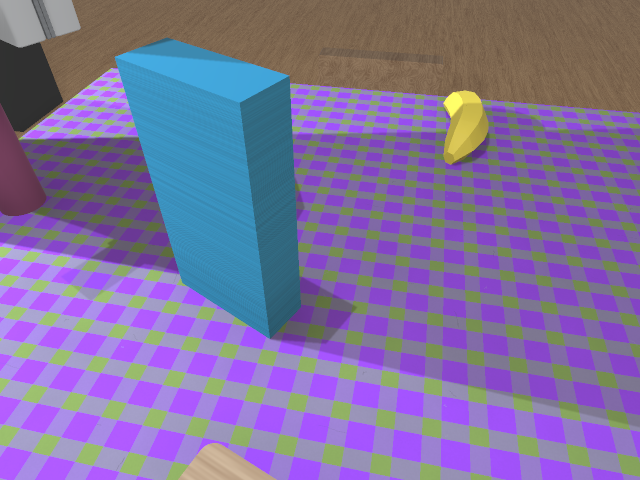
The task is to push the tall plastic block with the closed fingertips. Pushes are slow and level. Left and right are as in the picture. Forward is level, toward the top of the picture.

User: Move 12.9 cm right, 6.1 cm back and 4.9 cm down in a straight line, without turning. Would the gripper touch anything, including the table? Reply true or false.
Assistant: true

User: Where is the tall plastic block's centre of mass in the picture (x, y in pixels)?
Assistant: (223, 203)
